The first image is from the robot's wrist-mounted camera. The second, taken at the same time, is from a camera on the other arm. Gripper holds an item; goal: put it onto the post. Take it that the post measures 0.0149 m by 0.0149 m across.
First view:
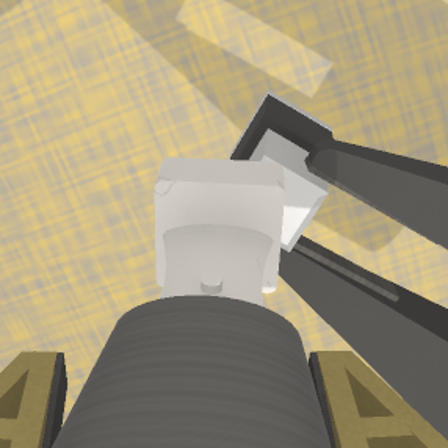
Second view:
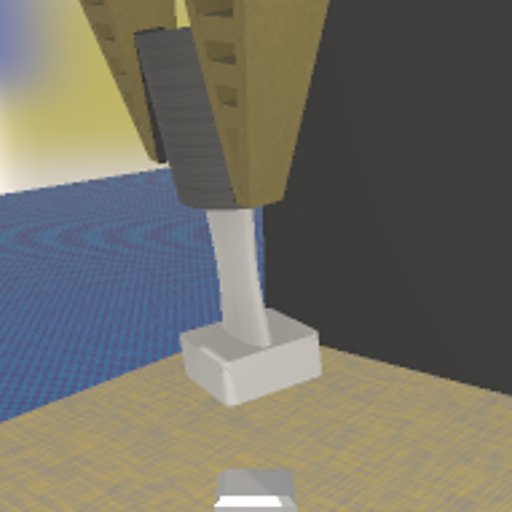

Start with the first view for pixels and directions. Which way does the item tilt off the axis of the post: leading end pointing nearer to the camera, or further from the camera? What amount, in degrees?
10° nearer
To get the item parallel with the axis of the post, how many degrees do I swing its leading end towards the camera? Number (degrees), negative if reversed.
-10
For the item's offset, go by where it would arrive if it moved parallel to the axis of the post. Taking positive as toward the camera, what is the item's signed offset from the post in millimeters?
+3 mm
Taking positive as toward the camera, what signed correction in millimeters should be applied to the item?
-3 mm
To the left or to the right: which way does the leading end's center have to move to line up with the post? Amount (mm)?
10 mm right
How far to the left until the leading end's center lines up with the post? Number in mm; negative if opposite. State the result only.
-10
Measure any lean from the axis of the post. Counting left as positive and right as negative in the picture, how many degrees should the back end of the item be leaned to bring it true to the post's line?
4°
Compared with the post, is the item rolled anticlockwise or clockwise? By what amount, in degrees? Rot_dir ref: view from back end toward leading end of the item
27° anticlockwise
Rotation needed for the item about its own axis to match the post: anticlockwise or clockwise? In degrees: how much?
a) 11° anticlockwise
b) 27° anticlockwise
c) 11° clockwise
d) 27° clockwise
d
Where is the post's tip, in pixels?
[277, 207]
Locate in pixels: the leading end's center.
[220, 212]
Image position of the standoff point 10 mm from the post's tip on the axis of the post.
[275, 224]
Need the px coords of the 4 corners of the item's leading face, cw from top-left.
[160, 156], [284, 161], [275, 265], [162, 259]
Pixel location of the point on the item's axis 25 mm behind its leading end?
[211, 296]
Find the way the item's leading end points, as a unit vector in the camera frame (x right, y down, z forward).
[0.11, -0.52, 0.85]
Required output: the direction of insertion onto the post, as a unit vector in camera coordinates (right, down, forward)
[0.16, -0.36, 0.92]
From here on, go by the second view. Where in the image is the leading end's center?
[252, 375]
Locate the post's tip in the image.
[255, 482]
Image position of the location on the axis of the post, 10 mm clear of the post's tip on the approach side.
[255, 432]
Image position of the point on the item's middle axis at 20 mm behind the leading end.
[238, 278]
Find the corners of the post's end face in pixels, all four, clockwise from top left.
[225, 469], [285, 469], [287, 495], [223, 495]
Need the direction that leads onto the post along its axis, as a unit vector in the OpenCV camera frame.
[0.00, 0.96, 0.26]
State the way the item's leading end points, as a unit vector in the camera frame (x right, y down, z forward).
[0.13, 0.92, 0.38]
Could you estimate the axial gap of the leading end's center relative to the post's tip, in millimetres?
18
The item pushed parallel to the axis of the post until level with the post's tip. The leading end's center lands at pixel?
[252, 460]
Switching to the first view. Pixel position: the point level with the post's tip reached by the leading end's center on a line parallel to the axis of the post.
[229, 182]
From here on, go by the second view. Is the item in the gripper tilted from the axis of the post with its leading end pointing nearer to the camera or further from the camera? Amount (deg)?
7° further
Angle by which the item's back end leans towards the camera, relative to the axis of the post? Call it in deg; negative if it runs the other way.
7
